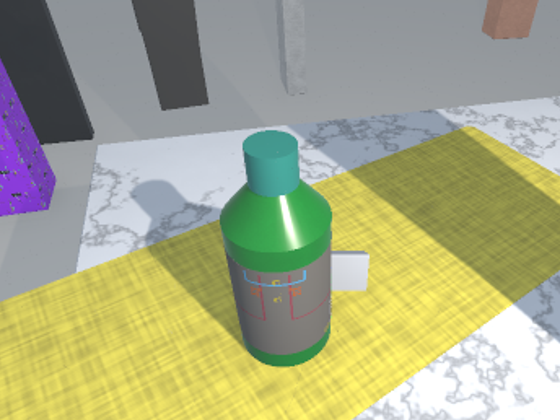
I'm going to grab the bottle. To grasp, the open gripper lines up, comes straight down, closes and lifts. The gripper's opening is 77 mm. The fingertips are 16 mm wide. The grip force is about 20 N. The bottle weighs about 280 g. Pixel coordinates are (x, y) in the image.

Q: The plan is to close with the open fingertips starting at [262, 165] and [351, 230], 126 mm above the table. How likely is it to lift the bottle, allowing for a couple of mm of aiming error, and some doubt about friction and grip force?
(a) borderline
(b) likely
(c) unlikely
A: a
